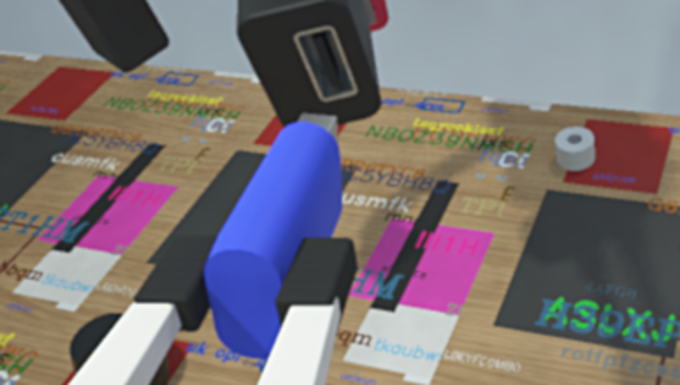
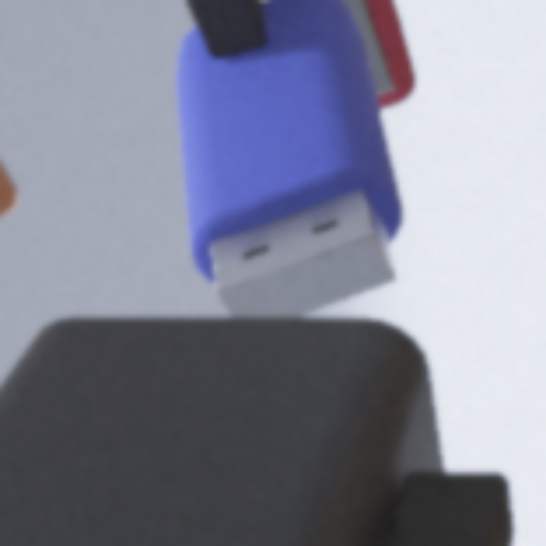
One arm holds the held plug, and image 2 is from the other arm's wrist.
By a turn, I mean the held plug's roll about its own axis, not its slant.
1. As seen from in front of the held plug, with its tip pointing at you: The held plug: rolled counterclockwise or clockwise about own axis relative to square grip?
Counterclockwise
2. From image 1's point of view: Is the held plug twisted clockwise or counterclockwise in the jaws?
Clockwise
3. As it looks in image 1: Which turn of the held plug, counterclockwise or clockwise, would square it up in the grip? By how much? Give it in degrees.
Counterclockwise, 5.4°
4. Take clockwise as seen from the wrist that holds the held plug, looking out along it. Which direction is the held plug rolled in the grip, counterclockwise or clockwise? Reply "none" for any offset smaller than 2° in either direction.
Clockwise
